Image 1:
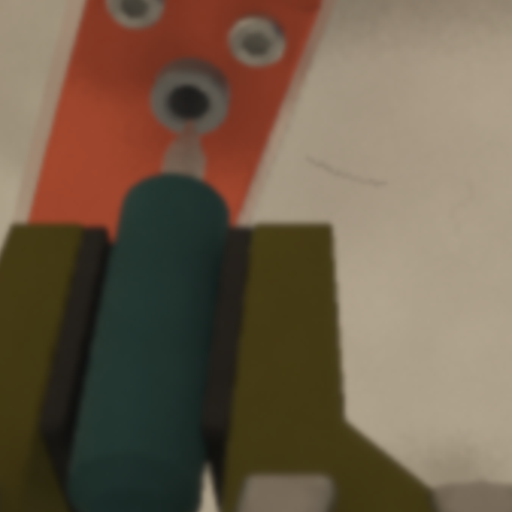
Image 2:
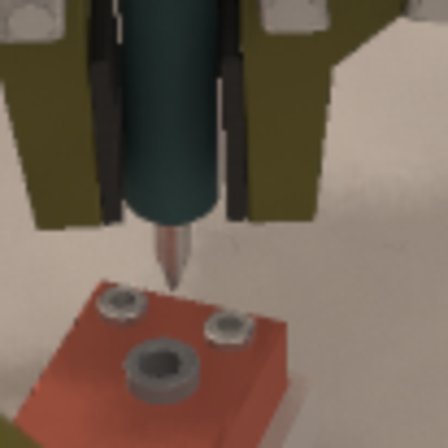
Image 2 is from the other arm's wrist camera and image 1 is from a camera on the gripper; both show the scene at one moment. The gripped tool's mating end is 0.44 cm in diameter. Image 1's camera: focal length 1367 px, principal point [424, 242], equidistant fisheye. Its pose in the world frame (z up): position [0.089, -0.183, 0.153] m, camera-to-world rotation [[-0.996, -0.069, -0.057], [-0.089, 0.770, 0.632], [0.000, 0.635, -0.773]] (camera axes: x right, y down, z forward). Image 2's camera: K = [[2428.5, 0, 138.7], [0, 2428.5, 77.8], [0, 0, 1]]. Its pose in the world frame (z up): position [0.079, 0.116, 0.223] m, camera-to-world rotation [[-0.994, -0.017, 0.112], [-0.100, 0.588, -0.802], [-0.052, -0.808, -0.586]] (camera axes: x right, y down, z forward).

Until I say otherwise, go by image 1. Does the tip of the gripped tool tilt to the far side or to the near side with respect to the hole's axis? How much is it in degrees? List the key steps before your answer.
If it were straight, the gripped tool would be seen about 36° from end-on
It's seen about 37° from end-on
Its back end leans 37 - 36 = 1° to the far side, so its tip points to the near side
Final answer: Near side, 1 deg
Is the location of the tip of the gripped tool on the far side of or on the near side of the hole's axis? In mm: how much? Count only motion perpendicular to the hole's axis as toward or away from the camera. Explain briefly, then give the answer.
Image 1: tip at [190, 122], hole at [188, 105]
Image 2: tip at [173, 290], hole at [161, 360]
Let g be the gap along the axis, d the offset away from image 1's camera, and s the offset to the right in image 1
s ≈ 0.7 mm
In image 1 it looks 1.8 mm out along the axis: 0.57 g + 0.82 d = 1.8
In image 2 it looks 8.2 mm out along the axis: 0.74 g - 0.64 d - 0.23 s = 8.2
Solving: g = 8.2 mm, d = -3.5 mm
Final answer: Near side, 3.5 mm
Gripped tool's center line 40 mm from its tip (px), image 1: [146, 407]
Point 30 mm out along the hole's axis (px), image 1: [145, 279]
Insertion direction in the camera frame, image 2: [0.05, 0.81, 0.59]
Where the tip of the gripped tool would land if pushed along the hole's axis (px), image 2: [176, 342]
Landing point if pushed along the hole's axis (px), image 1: [200, 80]
